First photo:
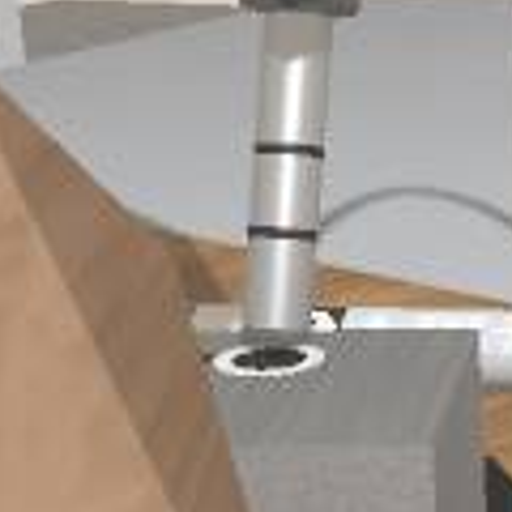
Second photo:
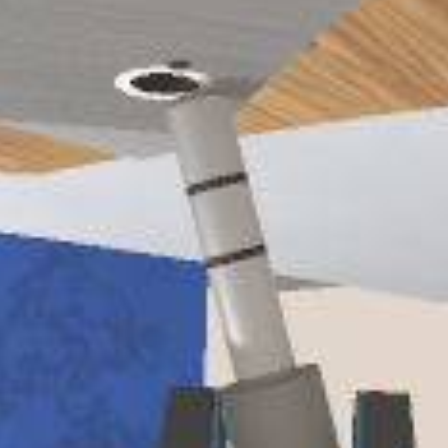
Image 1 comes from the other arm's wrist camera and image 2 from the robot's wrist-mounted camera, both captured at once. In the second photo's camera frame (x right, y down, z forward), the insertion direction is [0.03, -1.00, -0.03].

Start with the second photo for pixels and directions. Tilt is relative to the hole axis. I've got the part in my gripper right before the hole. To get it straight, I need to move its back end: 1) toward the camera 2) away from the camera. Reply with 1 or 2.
1
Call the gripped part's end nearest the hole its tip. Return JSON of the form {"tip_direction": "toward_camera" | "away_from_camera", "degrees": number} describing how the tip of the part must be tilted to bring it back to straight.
{"tip_direction": "away_from_camera", "degrees": 8.6}
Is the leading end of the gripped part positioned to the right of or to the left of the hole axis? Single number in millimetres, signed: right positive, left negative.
3.0
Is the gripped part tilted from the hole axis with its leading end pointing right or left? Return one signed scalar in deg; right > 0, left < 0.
-17.0
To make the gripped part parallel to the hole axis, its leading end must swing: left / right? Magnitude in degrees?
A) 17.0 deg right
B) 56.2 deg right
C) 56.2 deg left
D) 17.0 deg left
A
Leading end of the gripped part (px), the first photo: (275, 340)
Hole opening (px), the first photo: (269, 359)
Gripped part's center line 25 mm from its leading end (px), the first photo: (295, 63)
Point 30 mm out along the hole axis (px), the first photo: (245, 20)
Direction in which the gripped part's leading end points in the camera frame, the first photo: [-0.07, 1.00, 0.06]
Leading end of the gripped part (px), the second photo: (193, 95)
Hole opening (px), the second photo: (164, 83)
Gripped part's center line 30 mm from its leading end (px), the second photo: (267, 379)
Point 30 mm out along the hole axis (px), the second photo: (152, 382)
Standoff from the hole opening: 0.9 mm
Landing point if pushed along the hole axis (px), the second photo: (194, 87)
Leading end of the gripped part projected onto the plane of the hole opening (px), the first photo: (275, 349)
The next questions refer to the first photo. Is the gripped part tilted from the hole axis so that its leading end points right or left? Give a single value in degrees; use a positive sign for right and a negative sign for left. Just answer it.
-8.2
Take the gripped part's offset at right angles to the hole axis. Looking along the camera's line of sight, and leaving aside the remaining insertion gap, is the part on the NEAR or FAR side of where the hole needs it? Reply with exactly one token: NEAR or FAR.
FAR
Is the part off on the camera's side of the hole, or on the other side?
the other side
